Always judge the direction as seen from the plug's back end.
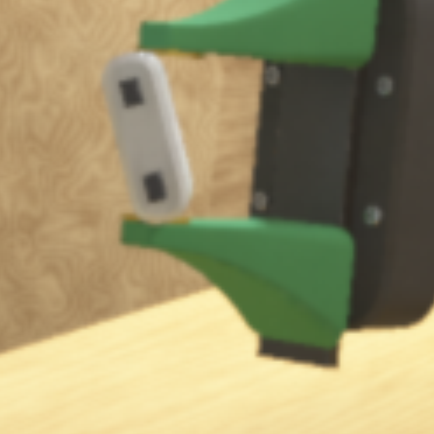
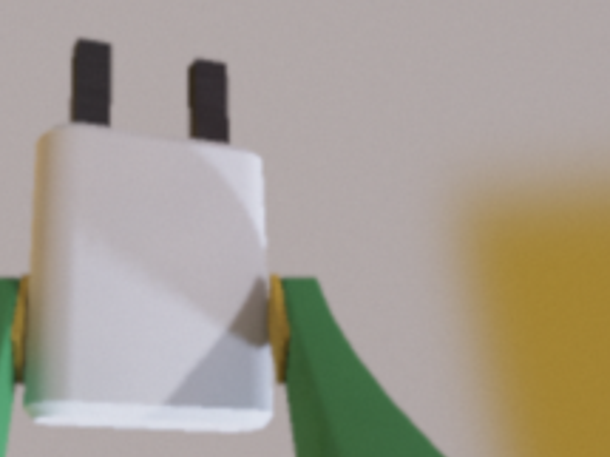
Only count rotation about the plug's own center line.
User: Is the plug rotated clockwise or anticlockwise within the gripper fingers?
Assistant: Clockwise
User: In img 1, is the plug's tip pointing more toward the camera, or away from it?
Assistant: Toward
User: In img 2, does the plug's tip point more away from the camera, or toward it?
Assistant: Away
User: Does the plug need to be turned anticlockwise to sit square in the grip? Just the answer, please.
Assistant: Yes
